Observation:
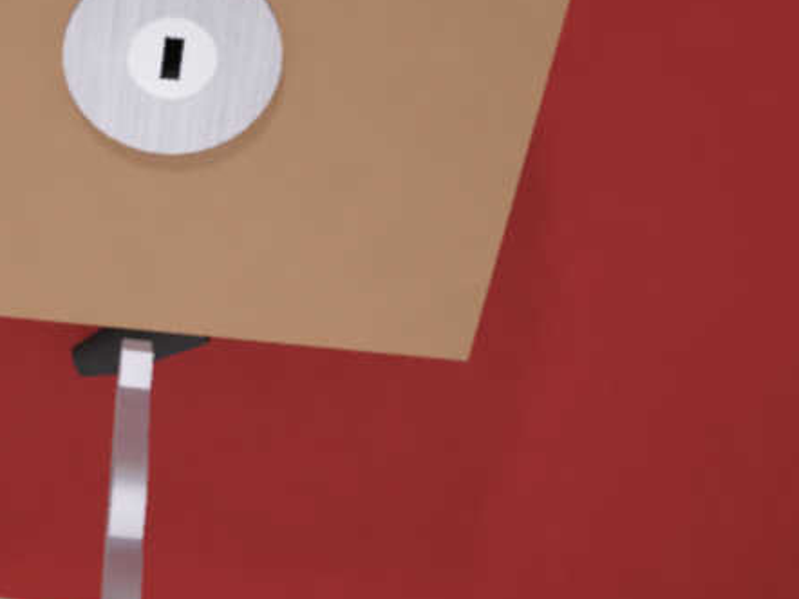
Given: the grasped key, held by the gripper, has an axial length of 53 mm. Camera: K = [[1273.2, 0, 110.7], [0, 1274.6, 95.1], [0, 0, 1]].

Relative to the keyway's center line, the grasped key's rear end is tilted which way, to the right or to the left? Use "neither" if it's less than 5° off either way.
neither

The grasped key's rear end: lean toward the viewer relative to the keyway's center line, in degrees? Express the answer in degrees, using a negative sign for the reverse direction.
-11

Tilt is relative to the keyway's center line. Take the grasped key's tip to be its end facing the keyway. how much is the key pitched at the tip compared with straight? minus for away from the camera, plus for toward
+11°

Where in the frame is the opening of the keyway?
[172, 58]

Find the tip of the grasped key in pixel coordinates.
[136, 347]

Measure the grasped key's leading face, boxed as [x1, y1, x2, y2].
[120, 338, 151, 355]

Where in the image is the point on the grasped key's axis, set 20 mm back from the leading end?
[124, 532]

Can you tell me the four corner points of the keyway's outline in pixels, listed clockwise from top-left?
[164, 35], [185, 38], [179, 81], [159, 79]

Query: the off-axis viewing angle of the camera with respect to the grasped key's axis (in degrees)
49°

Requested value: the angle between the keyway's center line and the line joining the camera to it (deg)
26°

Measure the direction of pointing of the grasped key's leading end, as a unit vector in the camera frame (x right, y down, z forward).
[0.06, -0.61, 0.79]

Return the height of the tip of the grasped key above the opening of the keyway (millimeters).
64.8 mm

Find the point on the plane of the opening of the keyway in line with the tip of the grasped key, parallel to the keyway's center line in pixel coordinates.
[142, 54]
